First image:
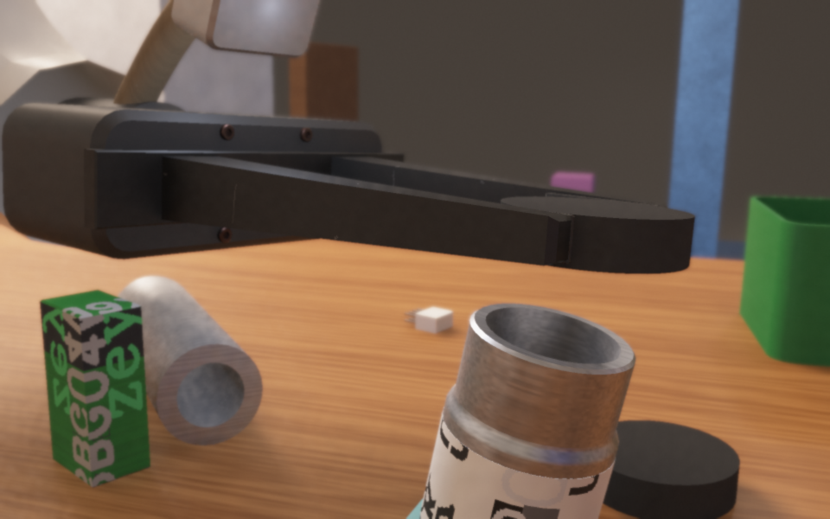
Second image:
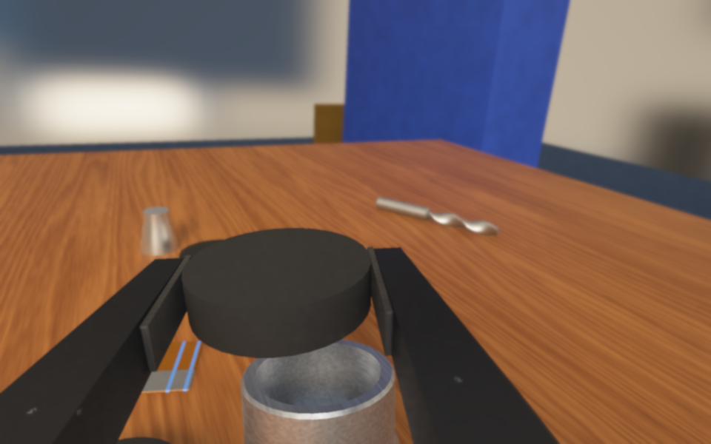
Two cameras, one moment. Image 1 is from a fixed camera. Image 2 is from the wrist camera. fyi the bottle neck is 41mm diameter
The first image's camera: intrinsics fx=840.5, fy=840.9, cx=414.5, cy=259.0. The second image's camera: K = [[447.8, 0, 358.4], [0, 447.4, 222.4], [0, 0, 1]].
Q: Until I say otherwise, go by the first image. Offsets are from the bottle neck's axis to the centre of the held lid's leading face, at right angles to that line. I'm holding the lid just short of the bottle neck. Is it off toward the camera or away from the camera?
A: It's off away from the camera.

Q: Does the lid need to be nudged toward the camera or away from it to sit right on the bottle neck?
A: Toward it

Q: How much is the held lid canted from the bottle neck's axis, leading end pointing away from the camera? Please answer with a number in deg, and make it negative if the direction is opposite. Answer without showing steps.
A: -5

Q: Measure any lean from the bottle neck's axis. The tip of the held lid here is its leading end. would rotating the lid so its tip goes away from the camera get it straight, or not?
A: yes

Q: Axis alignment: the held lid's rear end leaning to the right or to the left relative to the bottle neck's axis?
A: Left

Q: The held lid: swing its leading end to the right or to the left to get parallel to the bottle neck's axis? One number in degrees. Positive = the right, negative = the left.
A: -9
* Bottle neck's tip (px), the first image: (553, 333)
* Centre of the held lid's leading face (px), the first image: (591, 256)
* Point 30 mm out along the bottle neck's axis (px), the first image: (583, 215)
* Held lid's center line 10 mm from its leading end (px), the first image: (595, 216)
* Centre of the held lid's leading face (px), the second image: (282, 303)
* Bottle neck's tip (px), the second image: (318, 370)
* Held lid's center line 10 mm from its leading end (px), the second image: (279, 268)
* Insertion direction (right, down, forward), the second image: [0.01, 0.98, 0.18]
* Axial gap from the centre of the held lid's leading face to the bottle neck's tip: 19.2 mm
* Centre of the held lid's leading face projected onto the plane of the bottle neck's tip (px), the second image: (285, 371)
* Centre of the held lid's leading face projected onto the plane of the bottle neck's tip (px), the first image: (572, 328)

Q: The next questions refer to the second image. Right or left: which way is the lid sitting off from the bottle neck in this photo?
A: left

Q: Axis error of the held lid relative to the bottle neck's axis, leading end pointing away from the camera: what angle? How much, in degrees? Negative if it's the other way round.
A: 10
